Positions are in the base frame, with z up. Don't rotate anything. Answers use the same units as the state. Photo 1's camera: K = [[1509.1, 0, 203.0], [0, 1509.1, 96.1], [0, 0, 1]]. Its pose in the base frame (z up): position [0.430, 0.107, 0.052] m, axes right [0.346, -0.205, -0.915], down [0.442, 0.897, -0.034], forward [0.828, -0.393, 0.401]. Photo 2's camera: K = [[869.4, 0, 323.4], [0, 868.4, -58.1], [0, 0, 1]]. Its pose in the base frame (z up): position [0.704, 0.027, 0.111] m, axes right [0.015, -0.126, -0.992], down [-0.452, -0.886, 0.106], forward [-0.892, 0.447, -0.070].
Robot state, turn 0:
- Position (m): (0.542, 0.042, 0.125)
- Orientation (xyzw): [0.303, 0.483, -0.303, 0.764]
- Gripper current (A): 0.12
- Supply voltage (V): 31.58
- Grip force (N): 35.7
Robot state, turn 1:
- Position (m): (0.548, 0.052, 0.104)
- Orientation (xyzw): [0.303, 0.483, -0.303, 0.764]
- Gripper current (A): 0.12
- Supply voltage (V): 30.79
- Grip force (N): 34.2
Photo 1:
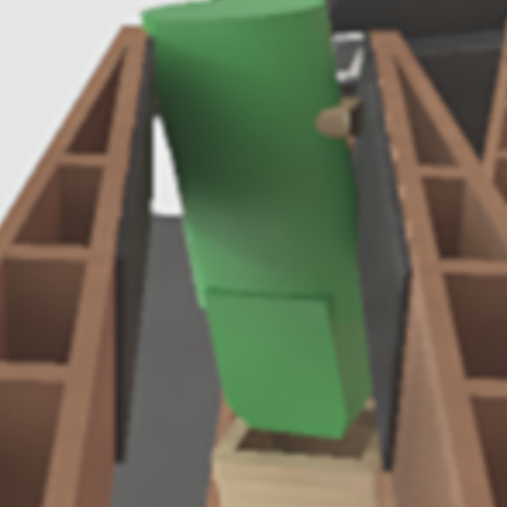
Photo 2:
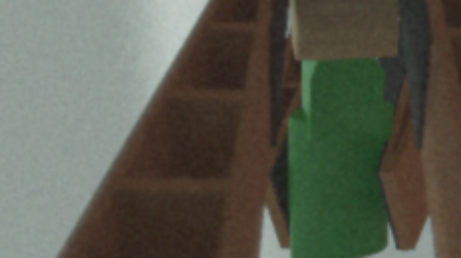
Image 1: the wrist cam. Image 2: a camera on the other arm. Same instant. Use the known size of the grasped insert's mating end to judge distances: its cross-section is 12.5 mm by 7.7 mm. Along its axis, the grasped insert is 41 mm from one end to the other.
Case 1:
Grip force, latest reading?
34.2 N
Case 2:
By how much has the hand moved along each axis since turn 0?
(0.006, 0.010, -0.021)
